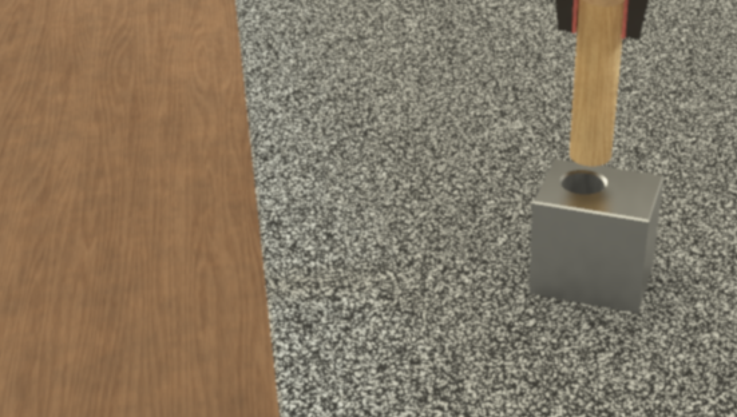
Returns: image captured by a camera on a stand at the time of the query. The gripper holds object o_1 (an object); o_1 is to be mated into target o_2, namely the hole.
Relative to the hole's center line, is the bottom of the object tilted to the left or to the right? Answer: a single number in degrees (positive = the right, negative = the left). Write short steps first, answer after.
Bottom at [590, 154]
50 mm back along its center line: [597, 64]
If it were straight, that would be at [597, 62]
The difference has a component of 0.6 px to the right
At about 2.11 px/mm, that's 0.6 / 2.11 = 0.3 mm
Its upper end leans asin(0.3 / 50) = 0° that way
So: 0
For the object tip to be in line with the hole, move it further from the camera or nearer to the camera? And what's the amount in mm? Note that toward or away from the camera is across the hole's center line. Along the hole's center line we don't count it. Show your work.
Bottom at [590, 154], hole at [583, 181]
Gap along the axis ≈ 12.1 mm
Pushed straight in, it lands at [588, 175]
Its miss has a component of 6.4 px further from the camera
Scale that way ≈ 1.0 px/mm
Offset = 6.4 / 1.0 = 6.4 mm
So: nearer, 6.4 mm
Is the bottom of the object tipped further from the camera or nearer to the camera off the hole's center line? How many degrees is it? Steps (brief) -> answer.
If it were straight, the object would be seen about 61° from end-on
It's seen about 58° from end-on
Its upper end leans 61 - 58 = 3° nearer to the camera, so its bottom points further from the camera
So: further, 3°
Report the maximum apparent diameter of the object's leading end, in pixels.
42 px
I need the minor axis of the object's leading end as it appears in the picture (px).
22 px
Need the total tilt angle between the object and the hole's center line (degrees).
2°
